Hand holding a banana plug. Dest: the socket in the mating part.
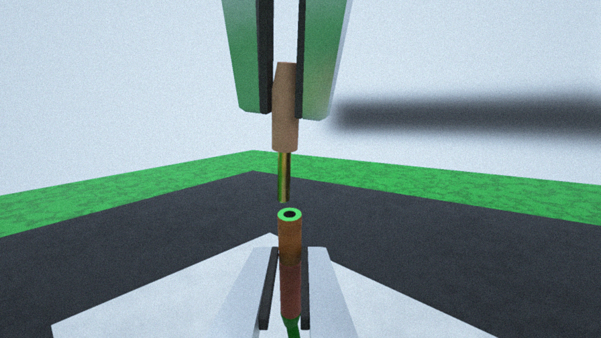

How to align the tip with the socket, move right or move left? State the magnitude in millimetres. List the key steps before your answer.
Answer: Tip at x=283, y=200, socket at x=289, y=214
Gap along the axis ≈ 6.3 mm
Pushed straight in, it lands at x=283, y=217
Its miss has a component of 5.9 px left
Scale that way ≈ 2.99 px/mm
Offset = 5.9 / 2.99 = 2.0 mm
Final answer: Right, 2.0 mm
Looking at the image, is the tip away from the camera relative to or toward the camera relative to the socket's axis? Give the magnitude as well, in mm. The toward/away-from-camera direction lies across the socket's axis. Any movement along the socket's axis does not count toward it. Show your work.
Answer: Tip at x=283, y=200, socket at x=289, y=214
Gap along the axis ≈ 6.3 mm
Pushed straight in, it lands at x=283, y=217
Its miss has a component of 2.8 px toward the camera
Scale that way ≈ 1.69 px/mm
Offset = 2.8 / 1.69 = 1.7 mm
Final answer: Toward, 1.7 mm
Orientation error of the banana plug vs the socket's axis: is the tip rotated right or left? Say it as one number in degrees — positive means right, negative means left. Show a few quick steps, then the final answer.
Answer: Tip at x=283, y=200
30 mm back along its center line: x=285, y=107
If it were straight, that would be at x=281, y=107
The difference has a component of 4.5 px right
At about 3.58 px/mm, that's 4.5 / 3.58 = 1.3 mm
Its tail end leans asin(1.3 / 30) = 2° that way, so its tip points left
Final answer: -2
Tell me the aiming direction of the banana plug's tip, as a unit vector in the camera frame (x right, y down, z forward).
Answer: [-0.05, 0.92, 0.39]
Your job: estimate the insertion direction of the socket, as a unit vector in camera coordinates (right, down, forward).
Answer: [-0.01, 0.92, 0.40]
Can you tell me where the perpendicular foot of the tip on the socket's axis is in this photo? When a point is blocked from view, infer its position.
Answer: x=289, y=197
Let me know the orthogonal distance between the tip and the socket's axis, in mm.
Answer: 2.6 mm
